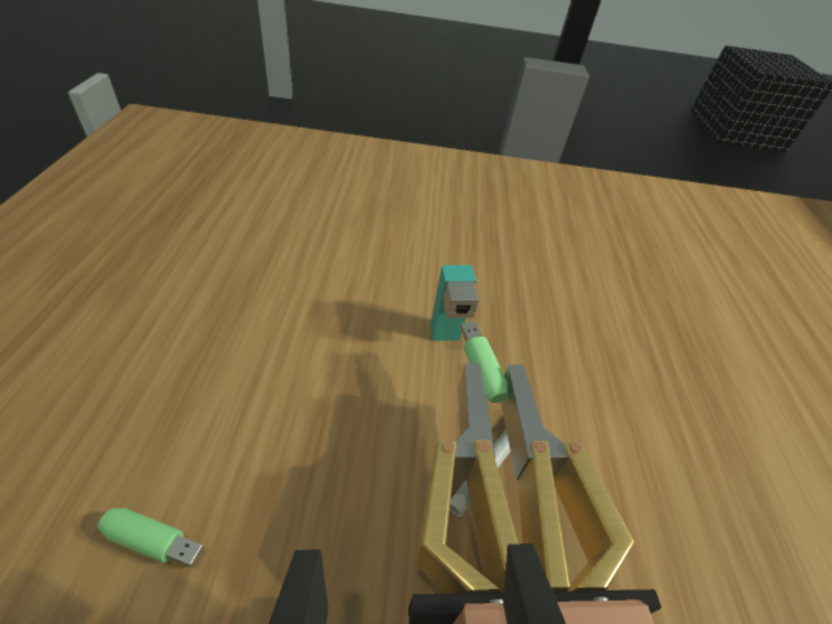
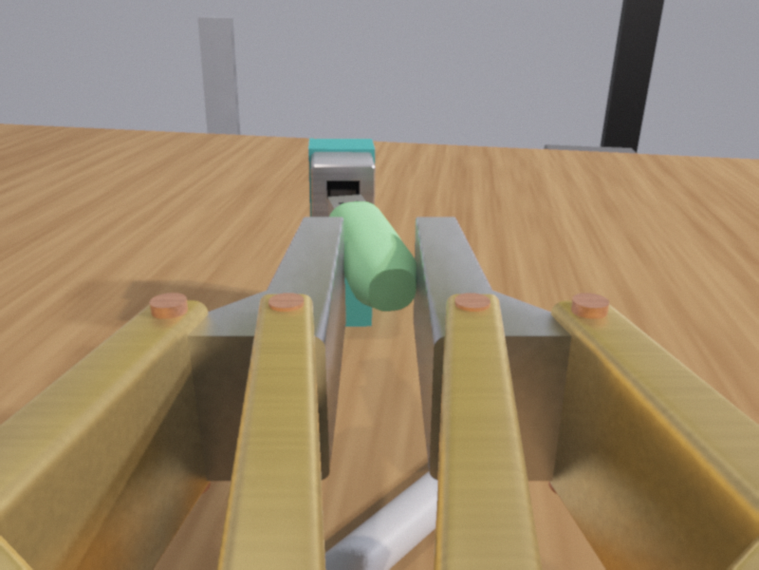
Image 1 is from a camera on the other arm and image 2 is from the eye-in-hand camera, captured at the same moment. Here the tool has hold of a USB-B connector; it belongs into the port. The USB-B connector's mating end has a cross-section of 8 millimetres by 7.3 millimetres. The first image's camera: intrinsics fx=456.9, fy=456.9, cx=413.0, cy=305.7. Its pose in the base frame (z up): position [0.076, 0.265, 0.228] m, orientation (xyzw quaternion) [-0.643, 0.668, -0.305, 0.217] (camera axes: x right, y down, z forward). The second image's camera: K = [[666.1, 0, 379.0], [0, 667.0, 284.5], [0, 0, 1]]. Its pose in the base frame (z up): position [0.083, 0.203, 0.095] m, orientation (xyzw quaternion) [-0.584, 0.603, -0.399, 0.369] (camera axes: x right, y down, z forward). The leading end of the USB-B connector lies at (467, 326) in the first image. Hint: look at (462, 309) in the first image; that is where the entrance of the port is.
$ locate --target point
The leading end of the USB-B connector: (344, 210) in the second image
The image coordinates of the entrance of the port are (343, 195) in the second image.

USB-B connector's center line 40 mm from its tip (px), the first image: (495, 388)
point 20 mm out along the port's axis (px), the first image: (469, 336)
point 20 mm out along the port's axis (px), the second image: (345, 220)
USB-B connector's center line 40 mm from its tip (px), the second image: (384, 277)
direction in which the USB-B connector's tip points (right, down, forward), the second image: [-0.23, -0.41, 0.88]
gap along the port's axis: 12.8 mm
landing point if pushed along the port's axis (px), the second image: (343, 194)
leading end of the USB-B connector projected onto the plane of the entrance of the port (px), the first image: (462, 309)

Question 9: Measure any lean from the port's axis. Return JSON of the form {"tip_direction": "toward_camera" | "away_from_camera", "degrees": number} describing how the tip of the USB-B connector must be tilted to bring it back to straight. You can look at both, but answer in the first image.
{"tip_direction": "away_from_camera", "degrees": 3}

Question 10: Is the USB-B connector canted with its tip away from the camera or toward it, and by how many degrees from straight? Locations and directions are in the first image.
Tip toward the camera, 3°

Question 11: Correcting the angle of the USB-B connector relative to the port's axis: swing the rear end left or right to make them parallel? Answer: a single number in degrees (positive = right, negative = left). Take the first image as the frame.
-8
